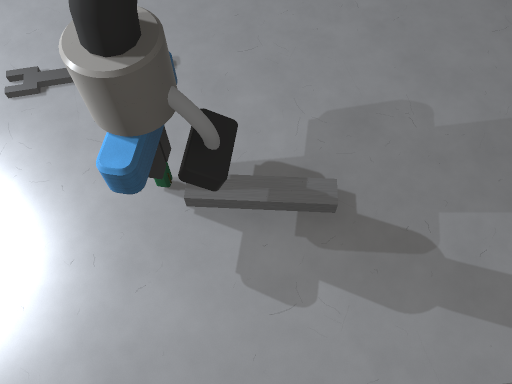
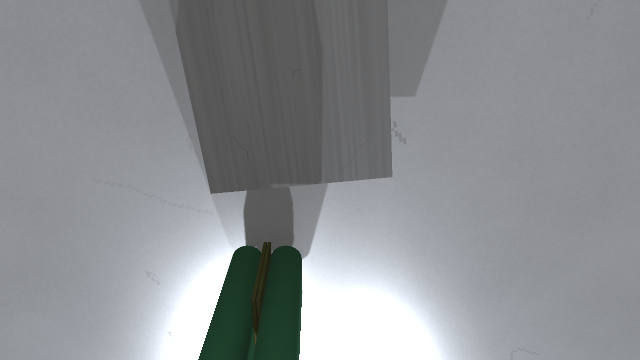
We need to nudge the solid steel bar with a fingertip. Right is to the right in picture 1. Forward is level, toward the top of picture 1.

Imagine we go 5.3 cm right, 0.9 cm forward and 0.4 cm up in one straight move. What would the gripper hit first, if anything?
The solid steel bar
